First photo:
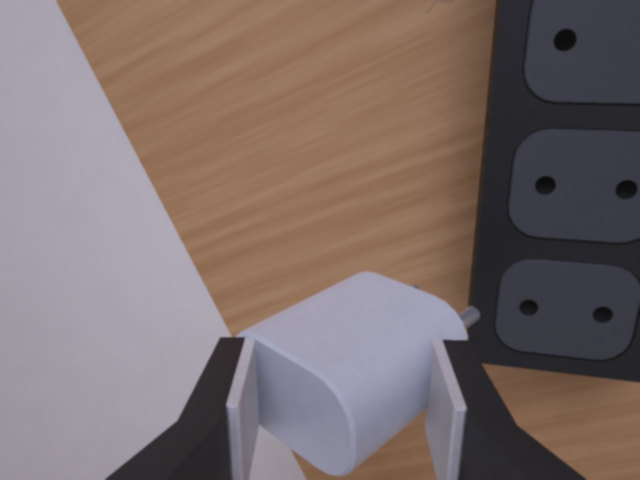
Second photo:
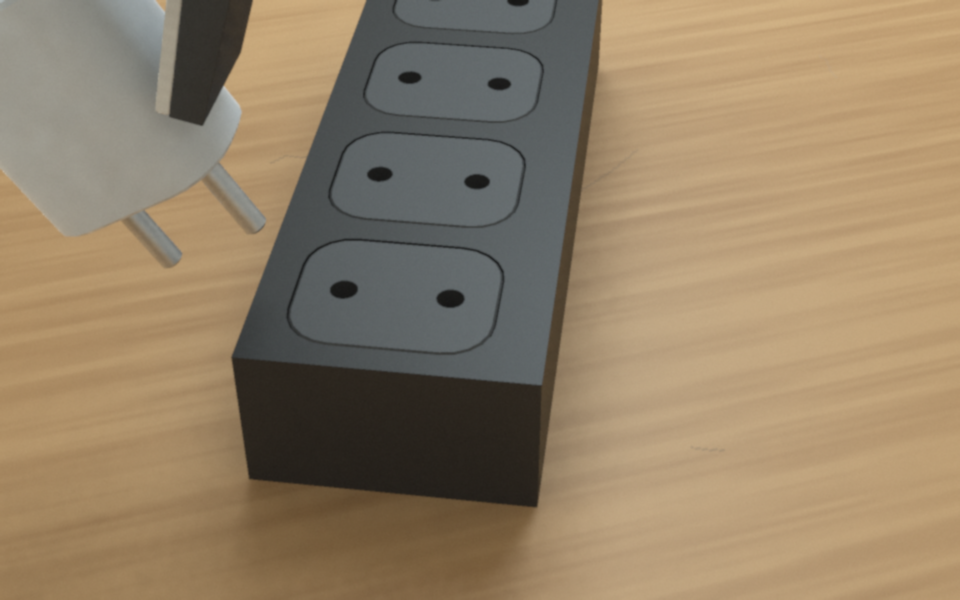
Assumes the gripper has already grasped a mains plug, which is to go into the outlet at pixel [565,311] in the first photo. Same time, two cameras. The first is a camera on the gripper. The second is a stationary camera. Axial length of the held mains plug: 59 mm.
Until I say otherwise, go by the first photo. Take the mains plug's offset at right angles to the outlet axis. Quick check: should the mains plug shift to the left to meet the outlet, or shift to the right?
It should shift to the right.
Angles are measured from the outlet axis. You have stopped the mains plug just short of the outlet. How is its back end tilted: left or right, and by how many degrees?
Left, 30°
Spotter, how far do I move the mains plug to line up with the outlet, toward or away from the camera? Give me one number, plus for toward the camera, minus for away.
-8.9 mm
